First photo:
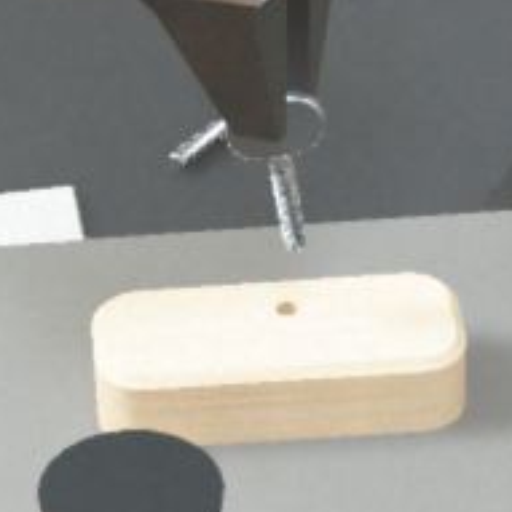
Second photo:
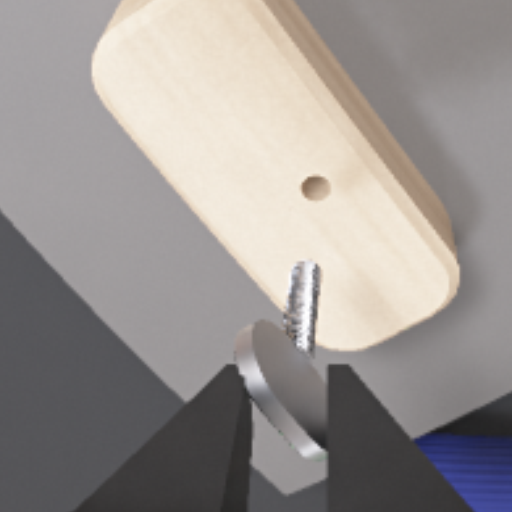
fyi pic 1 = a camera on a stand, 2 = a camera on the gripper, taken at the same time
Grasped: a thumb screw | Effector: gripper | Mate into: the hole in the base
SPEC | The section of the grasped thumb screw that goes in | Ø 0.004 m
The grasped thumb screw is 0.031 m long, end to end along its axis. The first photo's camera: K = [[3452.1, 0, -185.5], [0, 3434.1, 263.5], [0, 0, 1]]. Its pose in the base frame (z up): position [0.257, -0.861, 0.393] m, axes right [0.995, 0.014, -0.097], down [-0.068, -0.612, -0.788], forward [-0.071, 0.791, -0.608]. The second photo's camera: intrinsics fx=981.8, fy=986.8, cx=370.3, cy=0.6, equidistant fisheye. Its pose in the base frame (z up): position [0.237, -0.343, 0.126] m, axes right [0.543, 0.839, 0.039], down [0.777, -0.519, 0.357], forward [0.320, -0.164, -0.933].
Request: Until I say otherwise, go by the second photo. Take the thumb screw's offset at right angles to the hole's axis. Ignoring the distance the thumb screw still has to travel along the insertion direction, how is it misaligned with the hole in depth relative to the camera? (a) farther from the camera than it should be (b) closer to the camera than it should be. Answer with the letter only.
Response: a
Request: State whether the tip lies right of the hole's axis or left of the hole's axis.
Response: Left
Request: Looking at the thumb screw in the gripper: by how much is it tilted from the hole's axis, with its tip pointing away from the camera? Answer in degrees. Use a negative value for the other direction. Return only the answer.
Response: +7
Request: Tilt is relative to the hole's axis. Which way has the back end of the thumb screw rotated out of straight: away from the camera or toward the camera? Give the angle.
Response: Toward the camera, 7°
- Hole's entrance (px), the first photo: (286, 308)
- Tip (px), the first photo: (295, 244)
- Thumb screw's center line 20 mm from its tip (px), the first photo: (278, 150)
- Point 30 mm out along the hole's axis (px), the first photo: (284, 172)
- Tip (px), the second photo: (306, 272)
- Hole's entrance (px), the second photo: (316, 188)
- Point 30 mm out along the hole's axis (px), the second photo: (313, 327)
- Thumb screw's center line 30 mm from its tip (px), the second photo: (286, 419)
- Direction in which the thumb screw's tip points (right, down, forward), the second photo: [0.01, -0.24, 0.97]
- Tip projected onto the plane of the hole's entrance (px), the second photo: (308, 203)
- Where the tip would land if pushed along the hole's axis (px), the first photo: (296, 316)
